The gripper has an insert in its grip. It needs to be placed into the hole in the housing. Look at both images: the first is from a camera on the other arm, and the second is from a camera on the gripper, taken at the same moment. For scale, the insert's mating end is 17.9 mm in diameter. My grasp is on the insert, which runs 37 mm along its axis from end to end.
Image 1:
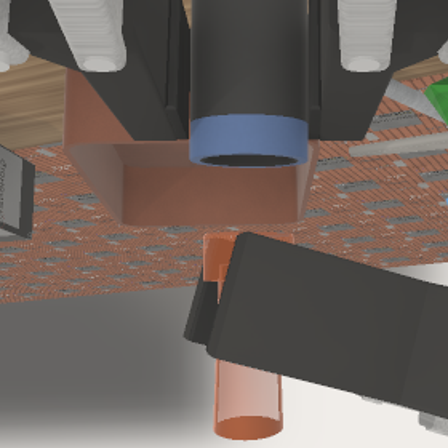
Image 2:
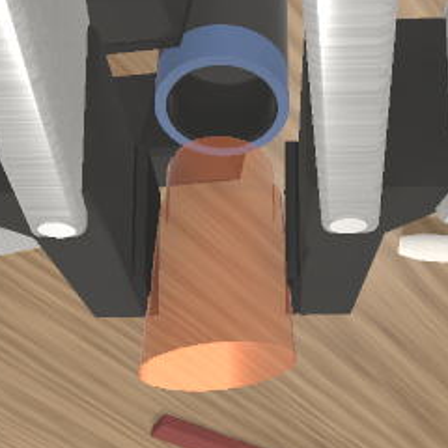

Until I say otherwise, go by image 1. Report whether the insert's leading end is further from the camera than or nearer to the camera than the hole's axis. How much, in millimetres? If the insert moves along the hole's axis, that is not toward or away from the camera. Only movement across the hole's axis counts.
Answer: 0.1 mm further
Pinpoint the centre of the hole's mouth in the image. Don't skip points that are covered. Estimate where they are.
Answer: (249, 160)
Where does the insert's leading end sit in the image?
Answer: (248, 233)
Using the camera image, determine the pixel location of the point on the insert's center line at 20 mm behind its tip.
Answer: (248, 336)
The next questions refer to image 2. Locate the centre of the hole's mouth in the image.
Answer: (221, 108)
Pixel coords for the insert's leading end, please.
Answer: (220, 172)
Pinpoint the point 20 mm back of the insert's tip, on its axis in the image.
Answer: (218, 271)
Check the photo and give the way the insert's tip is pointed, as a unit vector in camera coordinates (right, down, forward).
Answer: [0.00, -0.89, 0.46]
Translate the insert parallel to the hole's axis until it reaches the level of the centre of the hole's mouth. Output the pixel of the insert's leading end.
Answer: (222, 108)
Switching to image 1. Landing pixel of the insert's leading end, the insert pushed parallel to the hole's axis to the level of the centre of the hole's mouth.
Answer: (249, 161)
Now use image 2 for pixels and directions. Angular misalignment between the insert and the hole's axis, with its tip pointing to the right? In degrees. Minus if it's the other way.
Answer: 0
